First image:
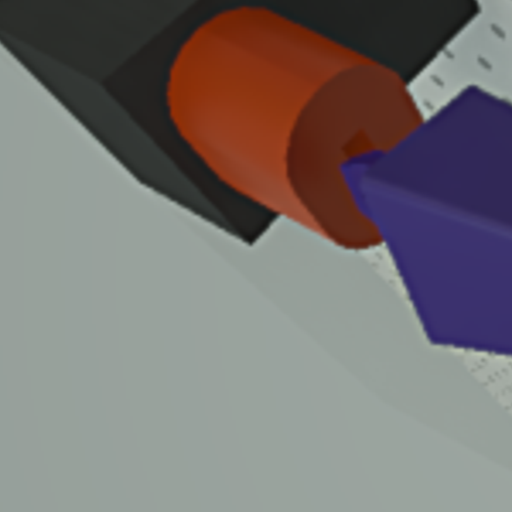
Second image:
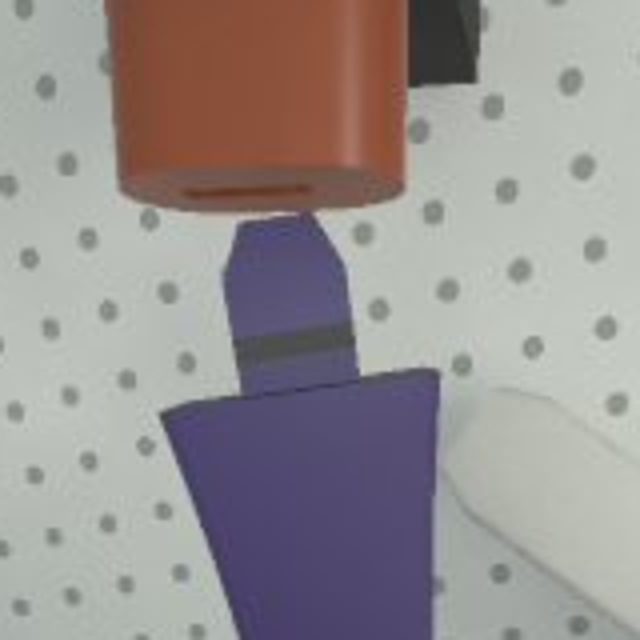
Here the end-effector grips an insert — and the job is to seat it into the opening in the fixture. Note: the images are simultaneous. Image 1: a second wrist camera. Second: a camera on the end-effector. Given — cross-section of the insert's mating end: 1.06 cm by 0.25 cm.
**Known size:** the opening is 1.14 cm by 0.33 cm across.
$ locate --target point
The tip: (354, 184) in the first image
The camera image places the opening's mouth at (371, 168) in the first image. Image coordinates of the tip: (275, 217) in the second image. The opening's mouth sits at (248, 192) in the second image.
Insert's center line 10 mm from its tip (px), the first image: (426, 208)
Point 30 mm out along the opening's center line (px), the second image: (260, 538)
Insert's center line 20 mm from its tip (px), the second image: (312, 461)
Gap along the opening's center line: 3 mm
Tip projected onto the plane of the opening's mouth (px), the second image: (274, 179)
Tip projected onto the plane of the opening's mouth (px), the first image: (334, 174)
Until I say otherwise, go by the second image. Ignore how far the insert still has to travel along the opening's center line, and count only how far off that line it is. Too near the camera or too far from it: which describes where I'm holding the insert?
Too near the camera.
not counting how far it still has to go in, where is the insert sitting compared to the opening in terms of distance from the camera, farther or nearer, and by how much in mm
nearer, 5 mm
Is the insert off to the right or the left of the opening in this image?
The right
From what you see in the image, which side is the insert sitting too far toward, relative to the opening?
The right
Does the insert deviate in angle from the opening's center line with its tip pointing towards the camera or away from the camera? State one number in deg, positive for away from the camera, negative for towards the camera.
-3
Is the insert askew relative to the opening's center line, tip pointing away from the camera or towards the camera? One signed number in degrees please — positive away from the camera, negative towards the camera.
-3
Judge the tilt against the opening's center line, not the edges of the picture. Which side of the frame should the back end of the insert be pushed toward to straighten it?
Left
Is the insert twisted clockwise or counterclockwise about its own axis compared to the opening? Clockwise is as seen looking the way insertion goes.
Clockwise
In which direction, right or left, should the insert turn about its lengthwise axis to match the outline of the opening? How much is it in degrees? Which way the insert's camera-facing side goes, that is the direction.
13° left
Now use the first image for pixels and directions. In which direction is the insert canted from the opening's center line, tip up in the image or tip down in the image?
Down
